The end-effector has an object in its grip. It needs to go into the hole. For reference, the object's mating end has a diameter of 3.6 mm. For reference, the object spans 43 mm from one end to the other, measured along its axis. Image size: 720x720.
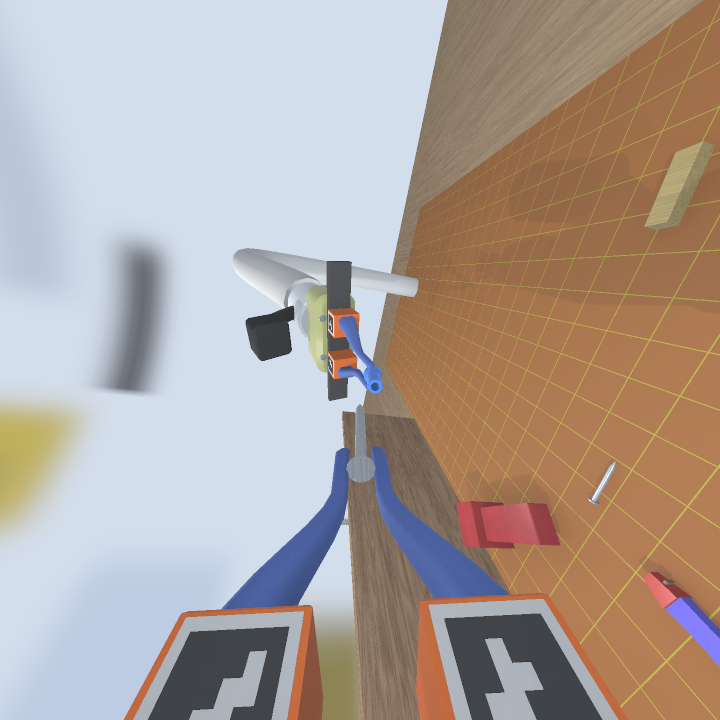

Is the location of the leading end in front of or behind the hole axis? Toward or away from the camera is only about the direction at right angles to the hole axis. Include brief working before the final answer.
Leading end at (360, 404), hole at (375, 386)
Gap along the axis ≈ 25.8 mm
Pushed straight in, it lands at (358, 383)
Its miss has a component of 5.3 px toward the viewer
Scale that way ≈ 1.73 px/mm
Offset = 5.3 / 1.73 = 3.1 mm
=> in front

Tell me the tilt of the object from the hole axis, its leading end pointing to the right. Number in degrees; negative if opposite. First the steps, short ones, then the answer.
Leading end at (360, 404)
30 mm back along its center line: (360, 443)
If it were straight, that would be at (362, 444)
The difference has a component of 1.3 px to the left
At about 3.07 px/mm, that's 1.3 / 3.07 = 0.4 mm
Its tail end leans asin(0.4 / 30) = 1° that way, so its leading end points to the right
=> 1

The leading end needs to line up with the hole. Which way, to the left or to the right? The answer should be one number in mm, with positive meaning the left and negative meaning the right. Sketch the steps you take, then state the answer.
Leading end at (360, 404), hole at (375, 386)
Gap along the axis ≈ 25.8 mm
Pushed straight in, it lands at (358, 383)
Its miss has a component of 15.9 px to the left
Scale that way ≈ 1.84 px/mm
Offset = 15.9 / 1.84 = 8.6 mm
=> -8.6
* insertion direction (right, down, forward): [-0.02, -0.26, 0.96]
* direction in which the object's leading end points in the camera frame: [-0.01, -0.26, 0.97]
